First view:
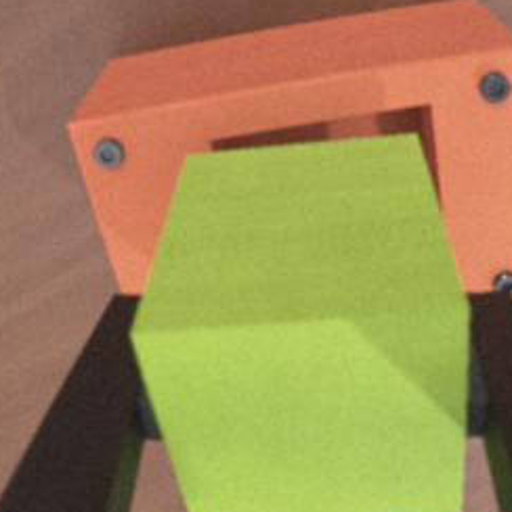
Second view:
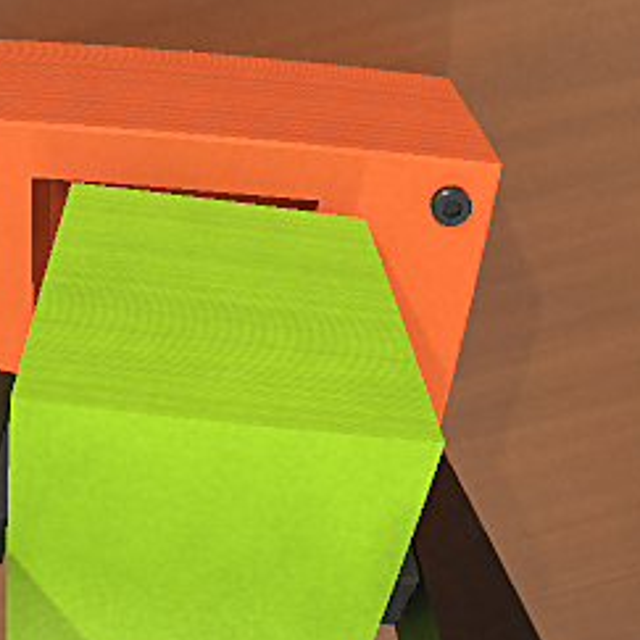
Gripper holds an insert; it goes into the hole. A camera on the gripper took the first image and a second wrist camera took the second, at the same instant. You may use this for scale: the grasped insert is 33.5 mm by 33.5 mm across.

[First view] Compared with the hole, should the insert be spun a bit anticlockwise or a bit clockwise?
anticlockwise
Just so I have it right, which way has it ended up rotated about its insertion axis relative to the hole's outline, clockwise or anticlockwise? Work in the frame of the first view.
Clockwise
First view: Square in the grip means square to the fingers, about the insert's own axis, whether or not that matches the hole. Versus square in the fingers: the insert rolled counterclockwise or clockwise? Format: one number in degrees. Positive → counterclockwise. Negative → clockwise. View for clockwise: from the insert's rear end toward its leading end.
+5
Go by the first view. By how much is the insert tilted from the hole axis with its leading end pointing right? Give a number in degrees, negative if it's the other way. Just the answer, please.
+2
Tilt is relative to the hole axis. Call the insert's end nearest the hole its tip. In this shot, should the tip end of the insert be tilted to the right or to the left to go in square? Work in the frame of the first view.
It should be tilted to the left.
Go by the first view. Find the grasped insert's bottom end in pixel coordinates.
(312, 242)
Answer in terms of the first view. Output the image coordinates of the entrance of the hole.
(337, 218)
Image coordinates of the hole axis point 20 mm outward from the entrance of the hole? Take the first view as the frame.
(348, 288)
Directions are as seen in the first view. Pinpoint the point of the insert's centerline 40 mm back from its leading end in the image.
(314, 429)
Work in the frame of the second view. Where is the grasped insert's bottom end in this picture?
(200, 327)
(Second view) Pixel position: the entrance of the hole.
(166, 312)
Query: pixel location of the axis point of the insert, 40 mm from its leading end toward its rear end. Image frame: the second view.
(202, 564)
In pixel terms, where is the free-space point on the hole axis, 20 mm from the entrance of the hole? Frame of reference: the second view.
(153, 408)
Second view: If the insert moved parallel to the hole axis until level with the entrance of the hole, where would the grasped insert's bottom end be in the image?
(201, 308)
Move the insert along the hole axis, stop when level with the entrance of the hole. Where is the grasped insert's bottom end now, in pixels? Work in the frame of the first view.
(311, 228)
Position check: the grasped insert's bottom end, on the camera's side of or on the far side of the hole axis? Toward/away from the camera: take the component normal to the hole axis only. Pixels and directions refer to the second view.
Camera's side
